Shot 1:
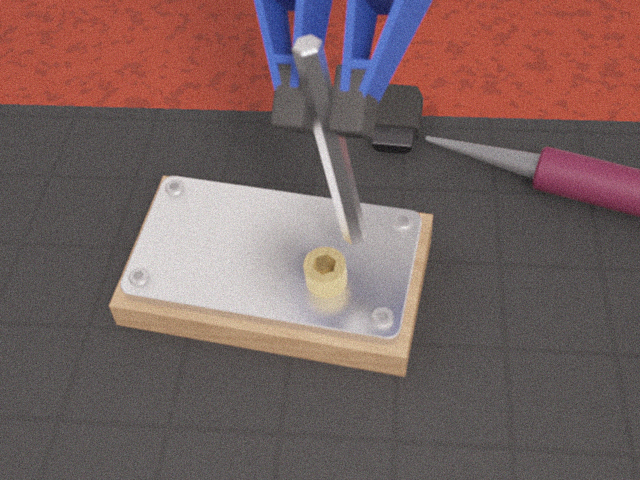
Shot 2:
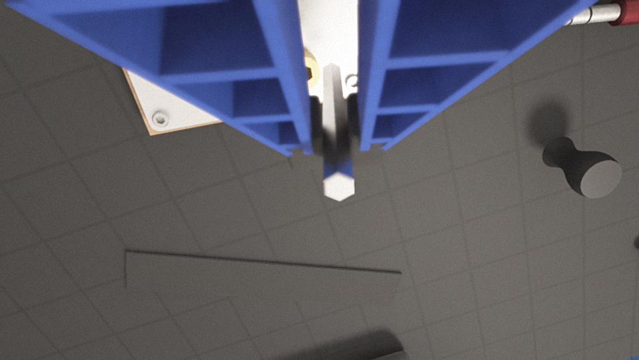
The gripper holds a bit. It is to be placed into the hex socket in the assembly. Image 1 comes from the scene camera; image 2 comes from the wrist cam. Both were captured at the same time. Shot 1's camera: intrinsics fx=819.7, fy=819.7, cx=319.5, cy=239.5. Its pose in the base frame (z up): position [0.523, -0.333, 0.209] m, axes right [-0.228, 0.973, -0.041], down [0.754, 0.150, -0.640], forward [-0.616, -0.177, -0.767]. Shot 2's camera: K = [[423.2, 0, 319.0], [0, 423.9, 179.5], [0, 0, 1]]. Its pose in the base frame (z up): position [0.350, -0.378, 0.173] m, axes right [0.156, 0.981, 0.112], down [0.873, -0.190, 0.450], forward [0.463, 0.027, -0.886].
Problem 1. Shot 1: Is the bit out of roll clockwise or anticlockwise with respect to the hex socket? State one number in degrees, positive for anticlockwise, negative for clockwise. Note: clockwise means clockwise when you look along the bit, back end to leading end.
-4
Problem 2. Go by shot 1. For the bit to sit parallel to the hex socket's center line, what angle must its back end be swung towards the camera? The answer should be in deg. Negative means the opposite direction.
+4
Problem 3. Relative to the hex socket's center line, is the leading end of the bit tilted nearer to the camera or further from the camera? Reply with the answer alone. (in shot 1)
Nearer
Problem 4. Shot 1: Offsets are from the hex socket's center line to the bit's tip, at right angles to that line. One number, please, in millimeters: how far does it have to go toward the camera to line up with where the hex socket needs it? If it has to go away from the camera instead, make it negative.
+0.8 mm
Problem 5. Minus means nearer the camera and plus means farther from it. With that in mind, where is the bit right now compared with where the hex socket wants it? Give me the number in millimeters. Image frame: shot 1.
+0.8 mm
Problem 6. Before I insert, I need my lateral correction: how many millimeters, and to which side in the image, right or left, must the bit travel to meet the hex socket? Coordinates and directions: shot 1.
9.2 mm, left
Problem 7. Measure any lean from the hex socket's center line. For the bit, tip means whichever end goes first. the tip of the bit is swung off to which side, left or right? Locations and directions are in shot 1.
right
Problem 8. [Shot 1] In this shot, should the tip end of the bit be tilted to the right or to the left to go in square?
It should be tilted to the left.
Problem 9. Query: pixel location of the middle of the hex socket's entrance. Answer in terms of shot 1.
(324, 264)
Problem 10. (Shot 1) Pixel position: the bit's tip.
(355, 236)
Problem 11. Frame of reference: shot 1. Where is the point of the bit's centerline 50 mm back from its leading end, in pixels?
(321, 104)
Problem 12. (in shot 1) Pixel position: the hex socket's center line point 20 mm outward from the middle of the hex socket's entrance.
(320, 224)
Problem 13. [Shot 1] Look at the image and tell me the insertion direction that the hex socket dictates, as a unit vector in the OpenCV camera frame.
[0.07, 0.55, 0.83]
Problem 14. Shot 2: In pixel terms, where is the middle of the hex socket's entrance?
(303, 74)
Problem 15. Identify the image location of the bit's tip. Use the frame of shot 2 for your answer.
(331, 71)
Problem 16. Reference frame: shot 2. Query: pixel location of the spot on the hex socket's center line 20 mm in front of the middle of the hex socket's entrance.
(309, 96)
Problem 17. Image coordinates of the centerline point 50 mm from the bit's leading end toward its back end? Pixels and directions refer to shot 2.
(336, 144)
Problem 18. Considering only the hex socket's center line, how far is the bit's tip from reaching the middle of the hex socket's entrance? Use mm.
11.7 mm
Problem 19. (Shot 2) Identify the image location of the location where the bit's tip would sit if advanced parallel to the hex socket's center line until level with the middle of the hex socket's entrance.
(326, 60)
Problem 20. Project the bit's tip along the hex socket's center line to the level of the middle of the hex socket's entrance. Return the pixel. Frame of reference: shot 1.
(356, 259)
